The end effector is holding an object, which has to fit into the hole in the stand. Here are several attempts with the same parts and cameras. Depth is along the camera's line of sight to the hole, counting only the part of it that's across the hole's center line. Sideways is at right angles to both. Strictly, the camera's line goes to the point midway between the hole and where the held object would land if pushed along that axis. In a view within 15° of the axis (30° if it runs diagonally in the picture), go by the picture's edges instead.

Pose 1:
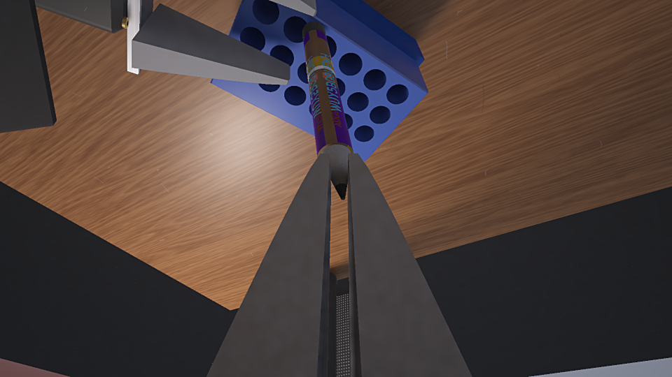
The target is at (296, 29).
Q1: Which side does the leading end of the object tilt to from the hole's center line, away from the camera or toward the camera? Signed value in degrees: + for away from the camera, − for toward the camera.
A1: -1.5
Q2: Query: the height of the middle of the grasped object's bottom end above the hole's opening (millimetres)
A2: 3.7

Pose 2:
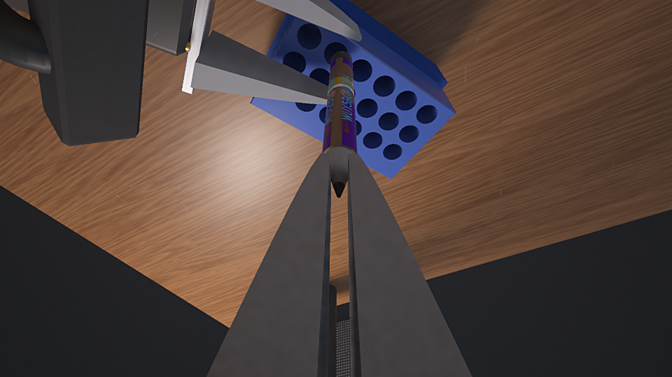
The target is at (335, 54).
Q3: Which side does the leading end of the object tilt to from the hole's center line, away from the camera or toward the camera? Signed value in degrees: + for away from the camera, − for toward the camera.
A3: 0.7
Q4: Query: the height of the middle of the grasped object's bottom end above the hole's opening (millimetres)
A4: 6.8

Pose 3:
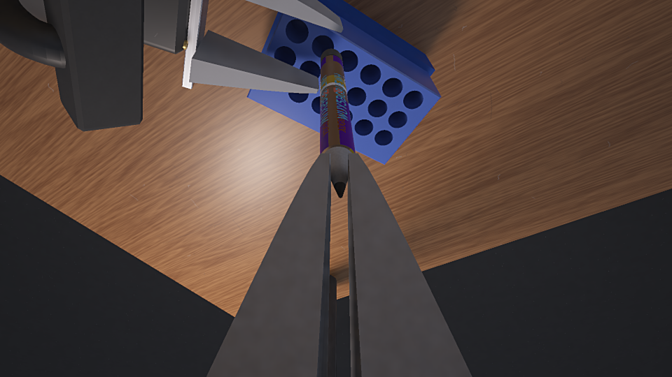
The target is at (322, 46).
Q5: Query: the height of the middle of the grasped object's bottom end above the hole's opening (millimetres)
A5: 25.6

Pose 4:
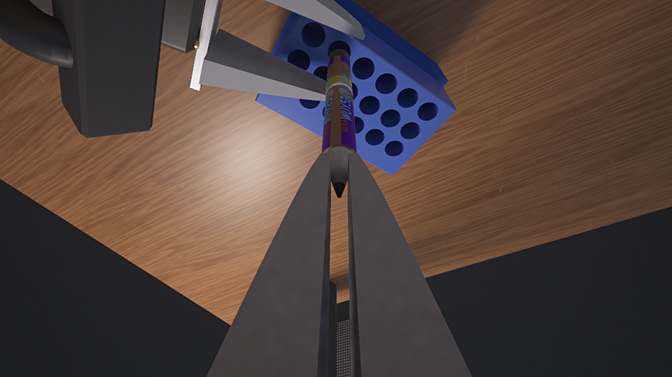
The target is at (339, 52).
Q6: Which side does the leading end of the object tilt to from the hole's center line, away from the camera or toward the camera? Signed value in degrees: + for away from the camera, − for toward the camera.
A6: 0.0
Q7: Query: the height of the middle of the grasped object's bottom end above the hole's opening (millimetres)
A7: 12.9

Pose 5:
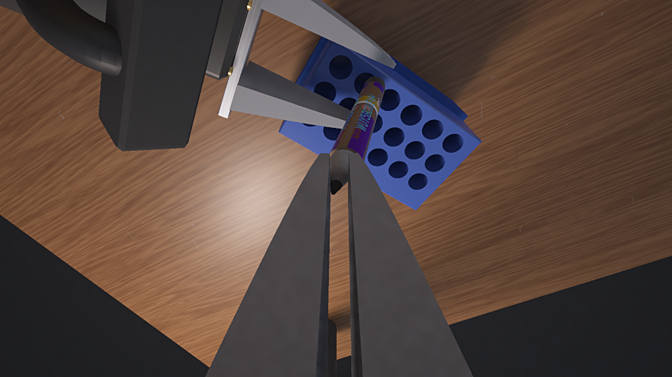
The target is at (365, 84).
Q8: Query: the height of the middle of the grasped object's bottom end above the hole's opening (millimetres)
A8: 5.0

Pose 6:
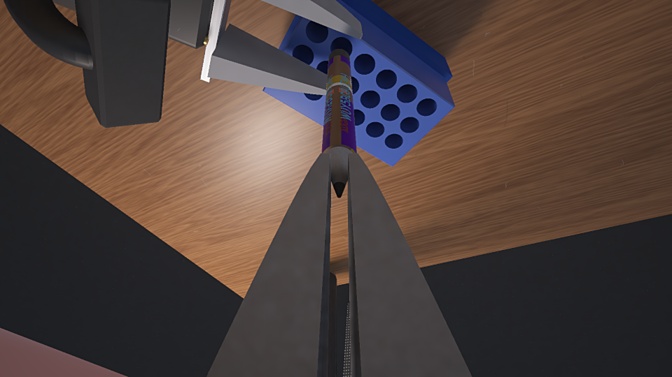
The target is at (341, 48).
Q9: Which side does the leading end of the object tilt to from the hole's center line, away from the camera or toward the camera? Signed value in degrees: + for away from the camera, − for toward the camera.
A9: 3.8
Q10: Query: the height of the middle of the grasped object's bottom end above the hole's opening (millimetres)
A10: 25.2
